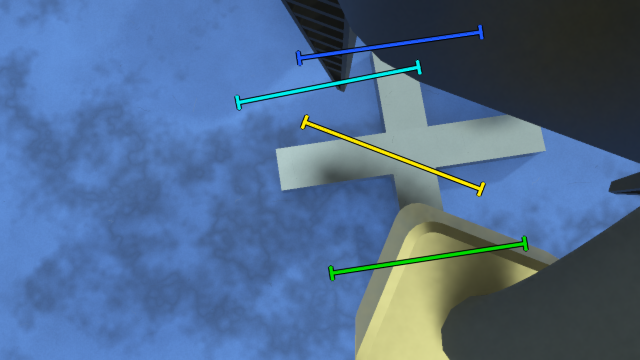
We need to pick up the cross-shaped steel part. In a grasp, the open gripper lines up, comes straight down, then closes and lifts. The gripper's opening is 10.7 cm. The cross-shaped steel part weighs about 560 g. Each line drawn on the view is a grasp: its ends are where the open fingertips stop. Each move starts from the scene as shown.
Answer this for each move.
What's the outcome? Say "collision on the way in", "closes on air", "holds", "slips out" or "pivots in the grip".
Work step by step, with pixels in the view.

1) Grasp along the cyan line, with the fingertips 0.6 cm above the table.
Open fingertips: (238, 102) and (418, 67)
Way in: clear.
The fingers overlap it by 0.6 cm from their tips.
Width at the pads: 2.6 cm
Once gripped, the pads press on it about 20° from head-on.
Weight: about 560 g
Center of mass: (408, 152), 4.8 cm horizontally from the middle of where it's gripped
That's more twist than the pads can resist.
Answer: pivots in the grip

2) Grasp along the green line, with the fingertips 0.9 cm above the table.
Open fingertips: (331, 273) and (525, 243)
Way in: clear.
The fingers overlap it by 0.3 cm from their tips.
Width at the pads: 2.3 cm
Once gripped, the pads press on it head-on.
Weight: about 560 g
Center of mass: (408, 152), 6.0 cm horizontally from the middle of where it's gripped
That's more twist than the pads can resist.
Answer: pivots in the grip
